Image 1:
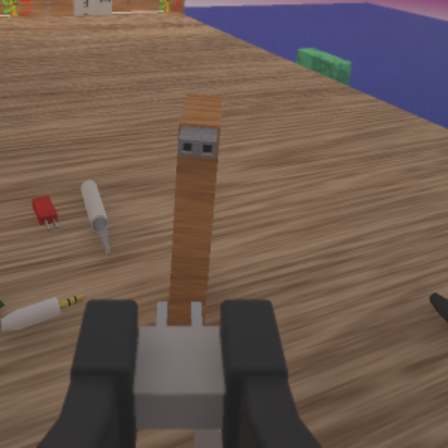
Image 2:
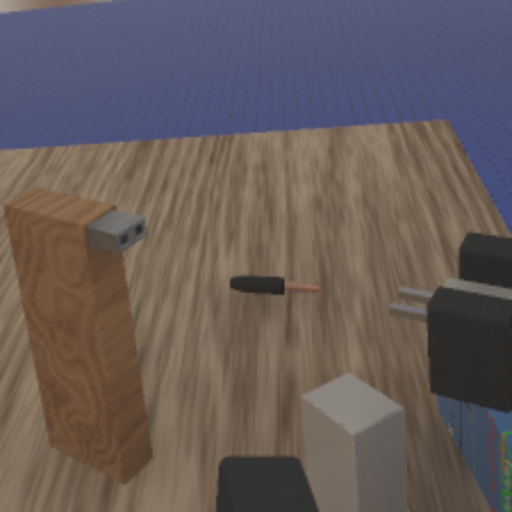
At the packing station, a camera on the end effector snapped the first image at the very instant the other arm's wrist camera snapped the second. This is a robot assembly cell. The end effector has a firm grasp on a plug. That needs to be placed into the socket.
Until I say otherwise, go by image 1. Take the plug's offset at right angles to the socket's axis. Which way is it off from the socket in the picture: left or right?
Right
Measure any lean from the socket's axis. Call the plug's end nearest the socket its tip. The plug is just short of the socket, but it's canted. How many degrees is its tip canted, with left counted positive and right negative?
+5°
